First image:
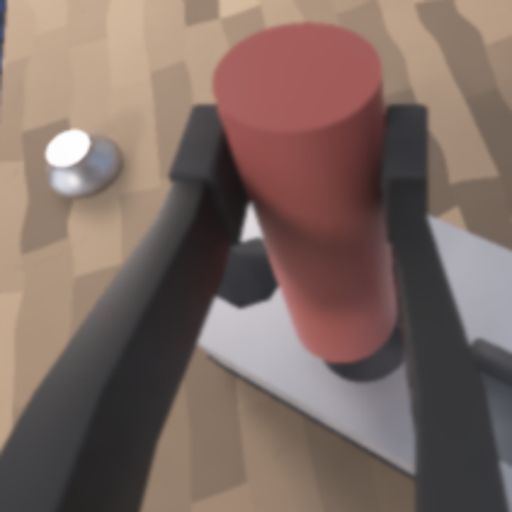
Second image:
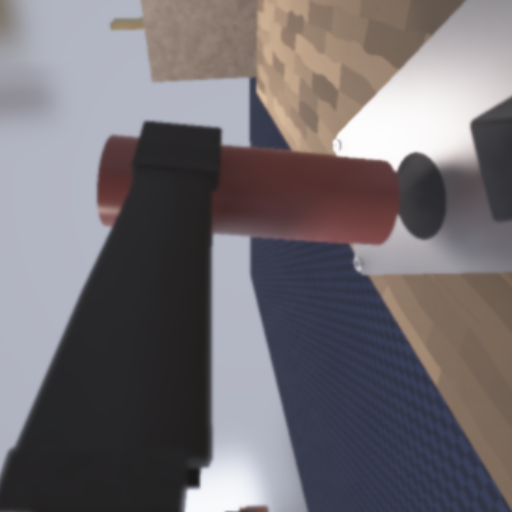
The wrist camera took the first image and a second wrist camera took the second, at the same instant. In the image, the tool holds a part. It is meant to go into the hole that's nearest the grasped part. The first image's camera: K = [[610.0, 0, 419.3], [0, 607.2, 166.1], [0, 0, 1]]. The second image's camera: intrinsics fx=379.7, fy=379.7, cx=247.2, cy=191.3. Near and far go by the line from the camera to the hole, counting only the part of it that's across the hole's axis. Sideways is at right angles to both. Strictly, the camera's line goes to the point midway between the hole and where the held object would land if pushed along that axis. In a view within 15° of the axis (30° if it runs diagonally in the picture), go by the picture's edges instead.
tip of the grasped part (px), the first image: (345, 313)
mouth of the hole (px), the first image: (365, 331)
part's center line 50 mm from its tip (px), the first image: (325, 212)
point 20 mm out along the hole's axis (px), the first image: (354, 311)
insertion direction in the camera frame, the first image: [0.08, 0.53, 0.85]
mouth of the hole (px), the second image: (417, 195)
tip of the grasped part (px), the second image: (378, 202)
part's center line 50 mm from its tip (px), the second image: (238, 190)
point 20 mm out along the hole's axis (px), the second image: (363, 201)
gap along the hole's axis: 12.1 mm
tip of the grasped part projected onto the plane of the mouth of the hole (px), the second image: (409, 198)
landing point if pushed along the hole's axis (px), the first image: (351, 325)

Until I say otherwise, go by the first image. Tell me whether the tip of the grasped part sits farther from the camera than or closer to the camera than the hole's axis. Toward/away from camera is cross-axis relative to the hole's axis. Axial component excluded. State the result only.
farther

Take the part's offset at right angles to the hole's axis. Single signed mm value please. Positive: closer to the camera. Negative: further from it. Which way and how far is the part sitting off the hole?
-4.0

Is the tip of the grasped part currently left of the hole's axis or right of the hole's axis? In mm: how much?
left, 2.7 mm

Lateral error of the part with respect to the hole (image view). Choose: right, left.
Left

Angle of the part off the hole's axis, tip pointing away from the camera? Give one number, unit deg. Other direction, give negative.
-6

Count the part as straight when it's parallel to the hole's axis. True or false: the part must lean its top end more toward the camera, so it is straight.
True

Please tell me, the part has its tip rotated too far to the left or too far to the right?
Too far to the left.

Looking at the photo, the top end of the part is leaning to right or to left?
right

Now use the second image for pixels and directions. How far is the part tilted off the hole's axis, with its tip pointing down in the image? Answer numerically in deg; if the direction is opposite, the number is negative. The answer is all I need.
10

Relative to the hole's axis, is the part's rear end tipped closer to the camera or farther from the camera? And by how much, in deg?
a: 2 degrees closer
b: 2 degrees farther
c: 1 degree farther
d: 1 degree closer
b

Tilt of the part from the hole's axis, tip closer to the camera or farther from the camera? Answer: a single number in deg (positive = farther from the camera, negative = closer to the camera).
-2
